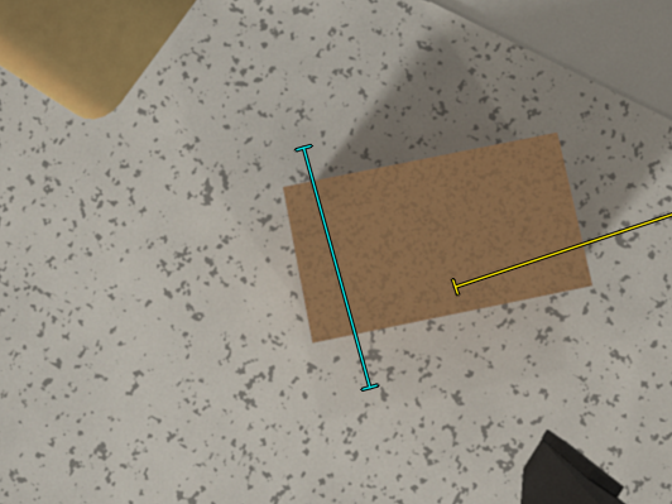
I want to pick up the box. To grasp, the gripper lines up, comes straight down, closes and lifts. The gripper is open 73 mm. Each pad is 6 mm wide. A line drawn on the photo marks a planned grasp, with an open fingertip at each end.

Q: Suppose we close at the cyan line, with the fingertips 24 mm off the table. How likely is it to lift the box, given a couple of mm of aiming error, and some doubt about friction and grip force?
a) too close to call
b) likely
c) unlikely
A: b
